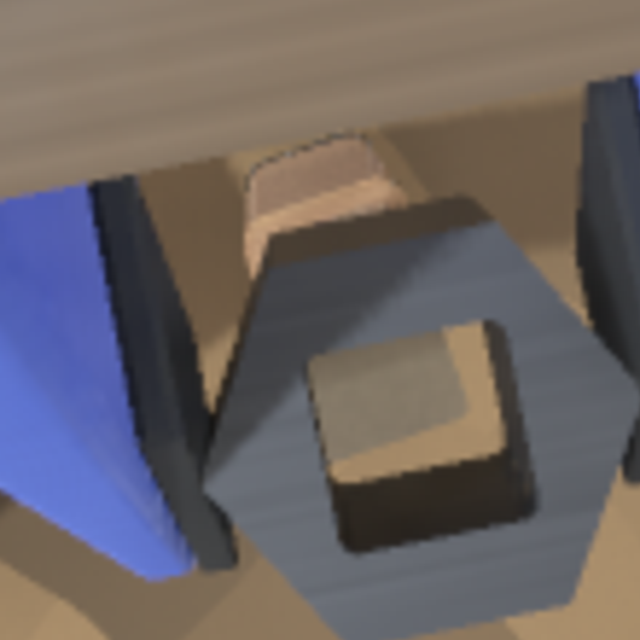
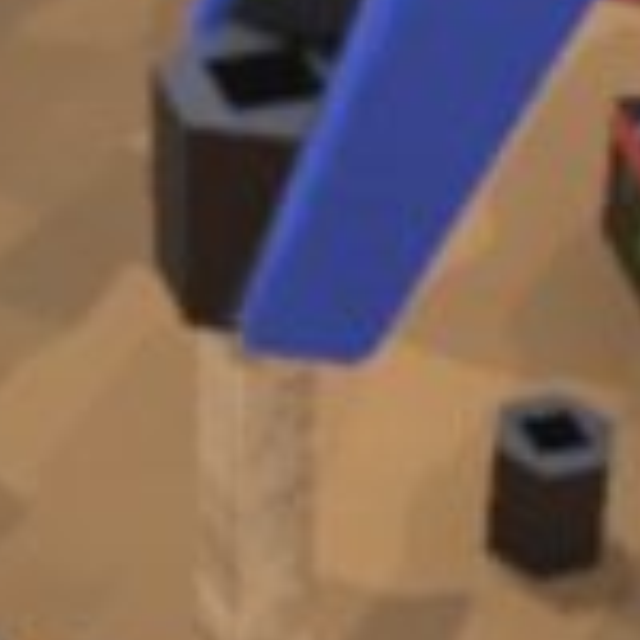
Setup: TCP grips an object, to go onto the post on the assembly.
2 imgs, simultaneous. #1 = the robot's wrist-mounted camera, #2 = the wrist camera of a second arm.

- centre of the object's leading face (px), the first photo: [402, 382]
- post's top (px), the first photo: [367, 364]
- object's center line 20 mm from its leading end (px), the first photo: [419, 429]
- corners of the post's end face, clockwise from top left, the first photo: [261, 313], [418, 259], [472, 414], [317, 468]
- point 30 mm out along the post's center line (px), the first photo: [386, 433]
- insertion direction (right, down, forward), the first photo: [-0.08, -0.18, 0.98]
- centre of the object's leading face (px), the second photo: [261, 279]
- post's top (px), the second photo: [259, 328]
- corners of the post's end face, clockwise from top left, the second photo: [196, 314], [280, 291], [324, 344], [237, 367]
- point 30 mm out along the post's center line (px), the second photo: [265, 73]
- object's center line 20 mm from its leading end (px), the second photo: [265, 107]
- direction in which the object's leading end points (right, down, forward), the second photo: [0.05, 0.87, 0.50]
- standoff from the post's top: 7 mm
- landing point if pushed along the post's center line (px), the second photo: [260, 339]
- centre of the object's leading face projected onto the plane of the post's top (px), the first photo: [397, 367]

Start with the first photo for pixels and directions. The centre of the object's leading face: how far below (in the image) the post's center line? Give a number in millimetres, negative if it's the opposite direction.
0

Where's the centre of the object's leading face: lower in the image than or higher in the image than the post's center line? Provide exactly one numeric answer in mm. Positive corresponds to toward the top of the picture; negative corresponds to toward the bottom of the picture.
0

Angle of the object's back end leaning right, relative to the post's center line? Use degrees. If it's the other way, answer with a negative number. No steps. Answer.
0

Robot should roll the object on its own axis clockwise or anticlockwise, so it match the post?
anticlockwise

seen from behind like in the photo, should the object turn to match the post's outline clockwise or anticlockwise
anticlockwise

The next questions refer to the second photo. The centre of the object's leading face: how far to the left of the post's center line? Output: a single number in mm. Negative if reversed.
0
